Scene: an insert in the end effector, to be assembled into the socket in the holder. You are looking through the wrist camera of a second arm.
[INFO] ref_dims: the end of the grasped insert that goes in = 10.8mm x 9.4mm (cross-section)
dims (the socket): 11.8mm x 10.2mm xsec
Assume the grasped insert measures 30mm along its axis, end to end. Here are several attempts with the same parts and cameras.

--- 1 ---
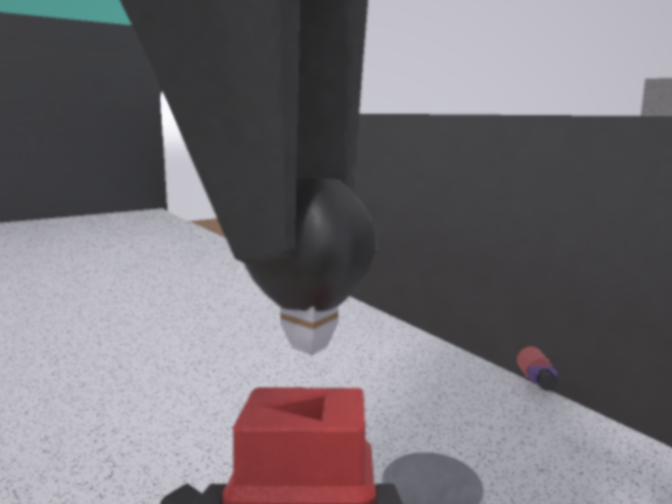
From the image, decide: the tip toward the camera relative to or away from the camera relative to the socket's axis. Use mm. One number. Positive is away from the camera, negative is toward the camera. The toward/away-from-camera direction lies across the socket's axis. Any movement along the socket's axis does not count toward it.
+5.0
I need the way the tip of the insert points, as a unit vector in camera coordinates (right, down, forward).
[0.00, 1.00, 0.04]

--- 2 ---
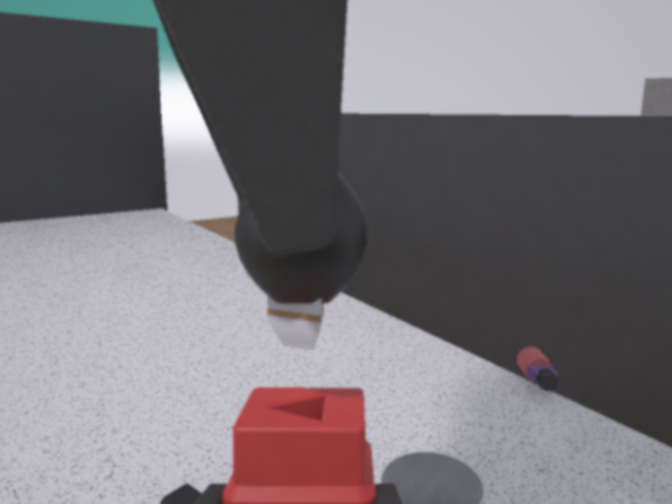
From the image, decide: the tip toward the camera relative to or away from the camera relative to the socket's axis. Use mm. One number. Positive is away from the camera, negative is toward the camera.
+0.2
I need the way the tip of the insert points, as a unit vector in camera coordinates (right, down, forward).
[0.00, 1.00, 0.06]

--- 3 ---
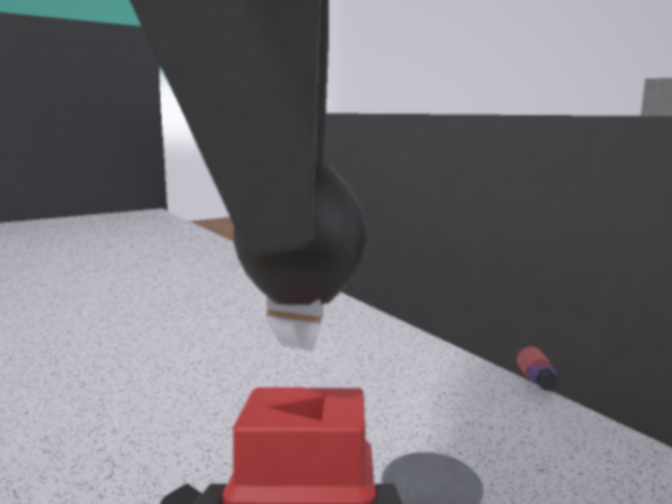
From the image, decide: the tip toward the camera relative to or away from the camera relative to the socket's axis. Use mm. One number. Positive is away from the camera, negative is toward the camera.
0.0
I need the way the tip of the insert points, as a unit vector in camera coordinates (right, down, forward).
[0.00, 1.00, 0.06]

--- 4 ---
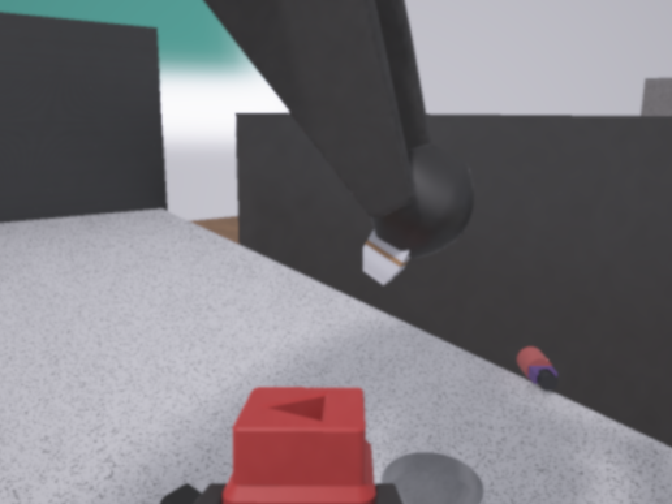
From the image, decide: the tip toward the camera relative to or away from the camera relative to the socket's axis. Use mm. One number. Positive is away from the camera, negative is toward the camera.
+25.9
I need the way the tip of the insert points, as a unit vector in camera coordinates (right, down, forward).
[-0.49, 0.87, 0.07]

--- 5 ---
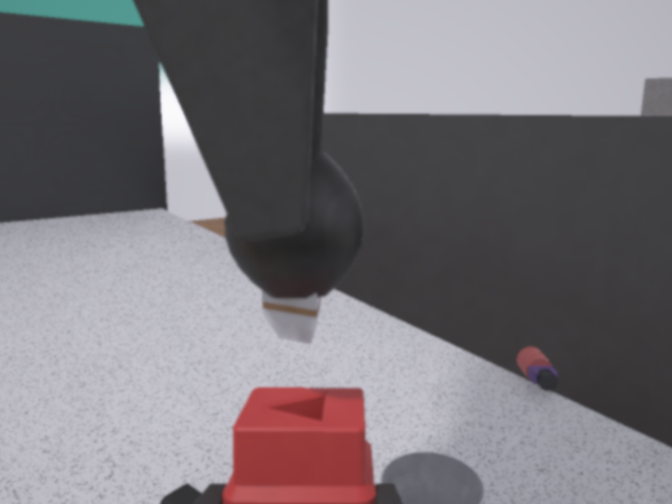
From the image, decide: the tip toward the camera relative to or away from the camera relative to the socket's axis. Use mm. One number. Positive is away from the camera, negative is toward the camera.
-1.7
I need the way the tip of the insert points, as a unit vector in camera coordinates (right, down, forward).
[0.02, 0.99, 0.15]

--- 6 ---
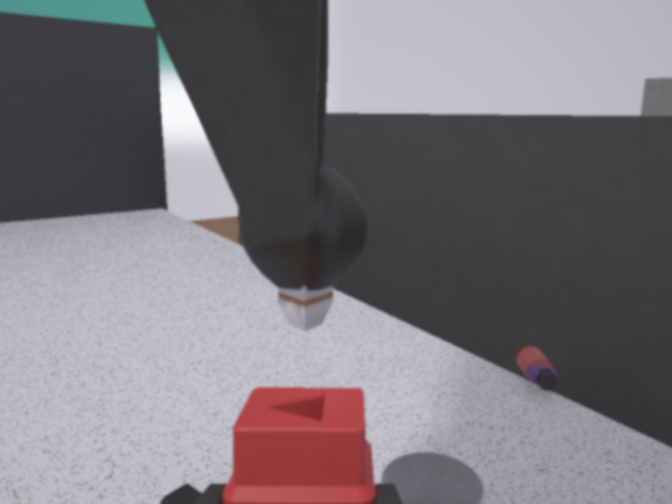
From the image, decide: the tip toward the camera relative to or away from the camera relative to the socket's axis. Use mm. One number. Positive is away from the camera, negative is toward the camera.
+12.1
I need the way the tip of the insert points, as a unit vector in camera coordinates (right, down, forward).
[0.00, 1.00, 0.06]

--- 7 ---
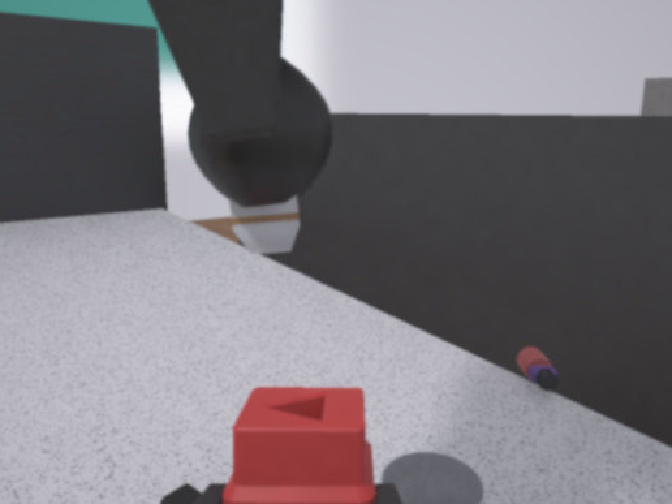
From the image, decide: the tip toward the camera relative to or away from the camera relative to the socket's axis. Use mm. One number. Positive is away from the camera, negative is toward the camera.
-0.7
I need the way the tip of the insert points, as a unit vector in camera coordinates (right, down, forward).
[0.10, 0.98, 0.15]
